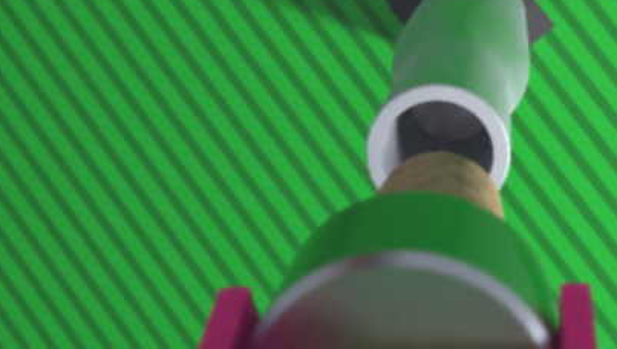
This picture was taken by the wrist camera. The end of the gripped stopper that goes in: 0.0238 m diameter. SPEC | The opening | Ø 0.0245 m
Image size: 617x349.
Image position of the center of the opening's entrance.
[437, 154]
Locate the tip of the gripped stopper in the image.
[439, 211]
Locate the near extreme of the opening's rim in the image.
[450, 101]
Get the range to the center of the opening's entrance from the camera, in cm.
16.5 cm
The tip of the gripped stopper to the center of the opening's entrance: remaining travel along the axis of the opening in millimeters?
42.8 mm
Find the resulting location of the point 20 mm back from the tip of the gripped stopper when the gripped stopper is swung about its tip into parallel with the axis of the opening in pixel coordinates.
[424, 280]
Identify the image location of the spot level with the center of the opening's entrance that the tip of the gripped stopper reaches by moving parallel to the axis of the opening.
[458, 120]
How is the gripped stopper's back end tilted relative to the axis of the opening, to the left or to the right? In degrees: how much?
0 degrees
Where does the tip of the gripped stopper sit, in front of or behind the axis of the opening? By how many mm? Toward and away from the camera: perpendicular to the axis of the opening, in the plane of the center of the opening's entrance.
8.5 mm in front
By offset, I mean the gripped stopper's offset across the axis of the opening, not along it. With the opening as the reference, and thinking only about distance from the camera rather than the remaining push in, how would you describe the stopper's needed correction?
Further from the camera
